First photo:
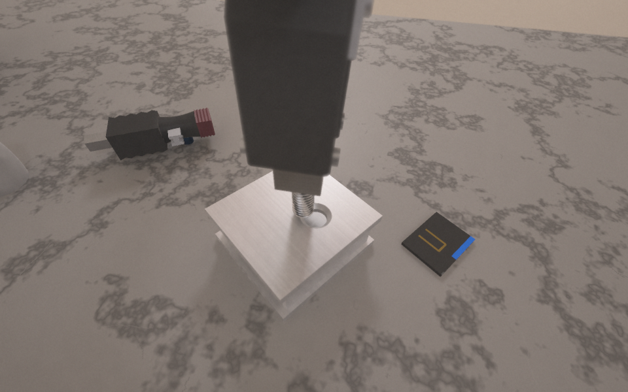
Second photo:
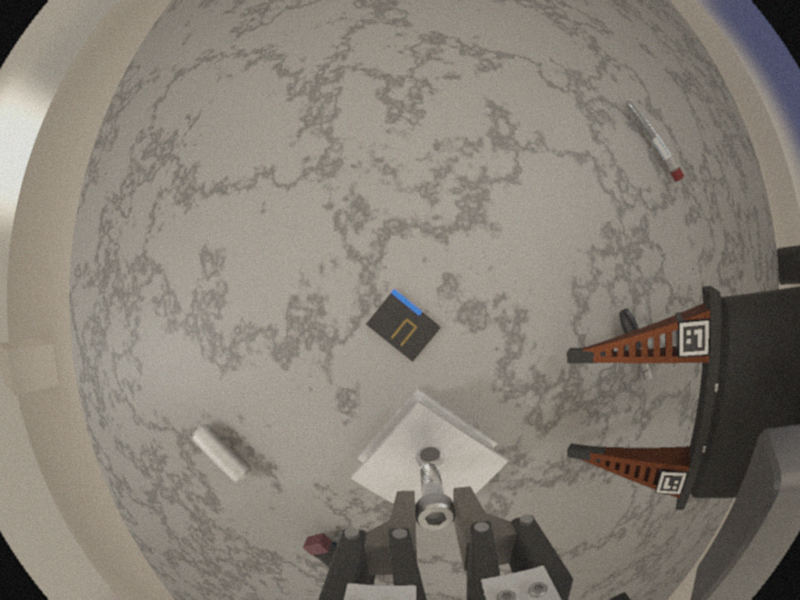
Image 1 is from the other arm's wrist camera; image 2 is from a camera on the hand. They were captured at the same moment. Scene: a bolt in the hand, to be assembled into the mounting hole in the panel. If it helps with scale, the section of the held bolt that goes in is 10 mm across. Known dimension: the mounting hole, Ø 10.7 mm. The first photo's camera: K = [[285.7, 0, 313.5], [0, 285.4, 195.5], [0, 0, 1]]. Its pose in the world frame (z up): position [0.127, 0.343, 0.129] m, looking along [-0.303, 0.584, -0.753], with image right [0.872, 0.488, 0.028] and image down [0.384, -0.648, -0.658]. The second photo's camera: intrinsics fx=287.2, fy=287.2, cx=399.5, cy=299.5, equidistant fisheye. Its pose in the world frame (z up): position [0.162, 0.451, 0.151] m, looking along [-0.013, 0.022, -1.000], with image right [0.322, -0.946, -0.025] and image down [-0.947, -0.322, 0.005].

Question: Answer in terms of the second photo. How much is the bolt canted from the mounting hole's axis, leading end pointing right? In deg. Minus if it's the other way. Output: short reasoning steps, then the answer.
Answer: Leading end at [429, 469]
30 mm back along its center line: [434, 507]
If it were straight, that would be at [434, 507]
The difference has a component of 0.0 px right
At about 2.48 px/mm, that's 0.0 / 2.48 = 0.0 mm
Its back end leans asin(0.0 / 30) = 0° that way
=> 0

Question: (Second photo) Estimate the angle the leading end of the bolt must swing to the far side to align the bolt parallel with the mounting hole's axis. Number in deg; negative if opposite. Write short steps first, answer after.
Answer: If it were straight, the bolt would be seen about 34° from end-on
It's seen about 34° from end-on
Its back end leans 34 - 34 = 0°
=> 0

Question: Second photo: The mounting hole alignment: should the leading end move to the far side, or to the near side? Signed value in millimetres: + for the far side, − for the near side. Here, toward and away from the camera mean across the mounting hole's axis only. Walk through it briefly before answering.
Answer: The second photo: leading end at [429, 469], mounting hole at [430, 457]
The first photo: leading end at [303, 209], mounting hole at [315, 215]
Let g be the gap along the axis, d the offset away from the second photo's camera, and s the offset to the right in the second photo
s ≈ -1.1 mm
In the second photo it looks 6.1 mm out along the axis: 0.53 g + 0.85 d + 0.01 s = 6.1
In the first photo it looks -5.9 mm across the axis (right is positive): -1.0 d + 0.01 s = -5.9
Solving: g = 2.1 mm, d = 5.9 mm
=> -5.9
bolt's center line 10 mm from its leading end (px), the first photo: [303, 195]
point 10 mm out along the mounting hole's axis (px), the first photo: [316, 201]
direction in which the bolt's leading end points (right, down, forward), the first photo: [-0.03, 0.66, 0.75]
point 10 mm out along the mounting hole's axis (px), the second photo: [431, 468]
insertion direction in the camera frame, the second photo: [0.03, 0.00, 1.00]
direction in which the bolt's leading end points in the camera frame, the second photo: [0.03, 0.00, 1.00]
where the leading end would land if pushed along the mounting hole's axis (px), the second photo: [429, 467]
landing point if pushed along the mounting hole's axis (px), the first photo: [303, 212]
